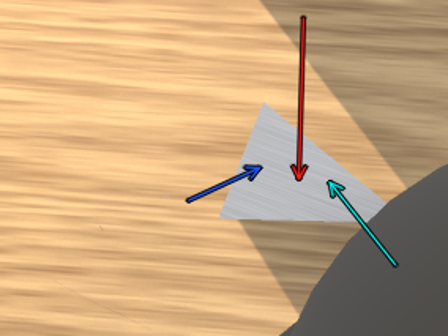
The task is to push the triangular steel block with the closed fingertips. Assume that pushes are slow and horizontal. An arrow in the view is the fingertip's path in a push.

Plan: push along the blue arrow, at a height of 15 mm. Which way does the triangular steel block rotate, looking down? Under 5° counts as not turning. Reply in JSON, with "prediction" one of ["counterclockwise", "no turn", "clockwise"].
{"prediction": "clockwise"}

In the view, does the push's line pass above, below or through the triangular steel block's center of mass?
Above it

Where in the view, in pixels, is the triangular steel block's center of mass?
(299, 182)

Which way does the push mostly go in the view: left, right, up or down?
right
